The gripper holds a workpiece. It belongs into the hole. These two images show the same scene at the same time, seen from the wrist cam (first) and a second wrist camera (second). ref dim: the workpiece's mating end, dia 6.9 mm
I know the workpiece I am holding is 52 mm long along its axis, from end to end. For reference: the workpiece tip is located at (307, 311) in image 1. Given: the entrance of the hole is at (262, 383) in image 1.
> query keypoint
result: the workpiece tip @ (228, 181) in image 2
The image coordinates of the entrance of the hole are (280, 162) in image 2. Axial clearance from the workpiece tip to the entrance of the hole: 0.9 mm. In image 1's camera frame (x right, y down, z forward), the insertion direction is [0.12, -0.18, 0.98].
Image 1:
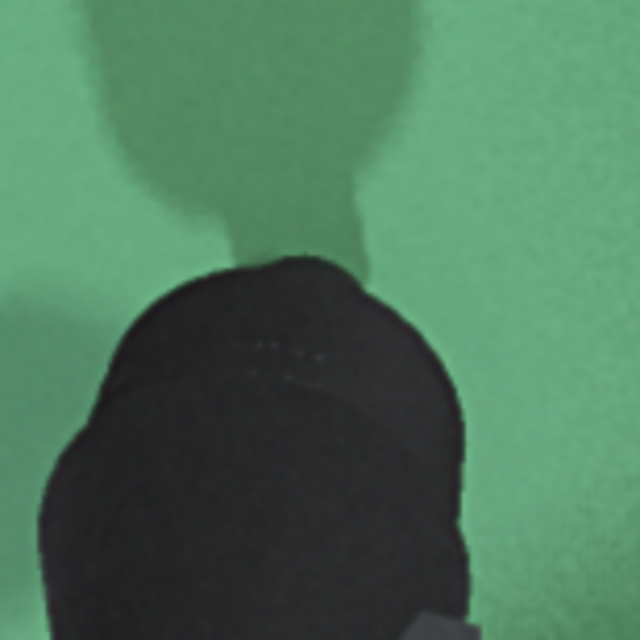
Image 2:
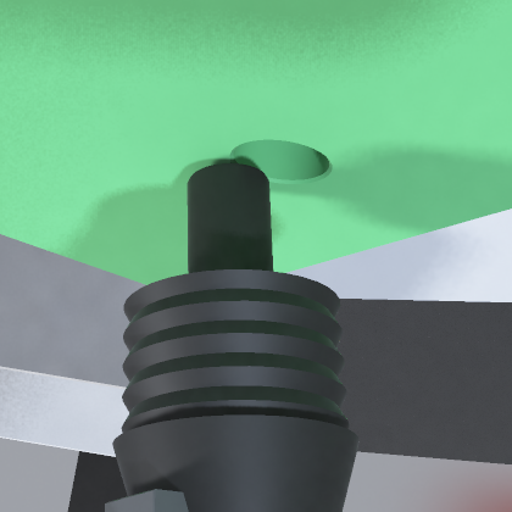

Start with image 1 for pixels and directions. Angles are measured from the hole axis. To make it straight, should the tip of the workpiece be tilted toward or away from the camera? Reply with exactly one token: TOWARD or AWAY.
AWAY

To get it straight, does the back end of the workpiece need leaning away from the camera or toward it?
Toward the camera

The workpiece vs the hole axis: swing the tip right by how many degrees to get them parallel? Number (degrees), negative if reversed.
-7

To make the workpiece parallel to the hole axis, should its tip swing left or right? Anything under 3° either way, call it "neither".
Left

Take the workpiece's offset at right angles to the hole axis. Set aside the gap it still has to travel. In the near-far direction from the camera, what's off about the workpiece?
It's too near the camera.

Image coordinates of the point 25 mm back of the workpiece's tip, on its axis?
(239, 606)

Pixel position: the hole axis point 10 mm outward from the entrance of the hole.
(260, 469)

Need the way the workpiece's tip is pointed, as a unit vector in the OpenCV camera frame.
[0.24, -0.30, 0.92]

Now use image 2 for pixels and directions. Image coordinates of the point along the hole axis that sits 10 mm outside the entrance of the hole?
(265, 279)

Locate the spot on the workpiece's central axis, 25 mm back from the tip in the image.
(236, 484)

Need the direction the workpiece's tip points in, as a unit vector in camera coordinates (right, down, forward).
[-0.01, -0.91, 0.42]

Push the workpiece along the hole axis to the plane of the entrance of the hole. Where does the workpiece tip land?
(229, 170)

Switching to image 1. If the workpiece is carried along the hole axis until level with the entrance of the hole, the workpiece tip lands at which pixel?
(307, 304)

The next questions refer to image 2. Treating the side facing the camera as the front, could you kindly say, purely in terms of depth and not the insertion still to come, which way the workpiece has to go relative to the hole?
Toward the front

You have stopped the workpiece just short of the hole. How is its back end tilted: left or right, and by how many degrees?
Right, 9°
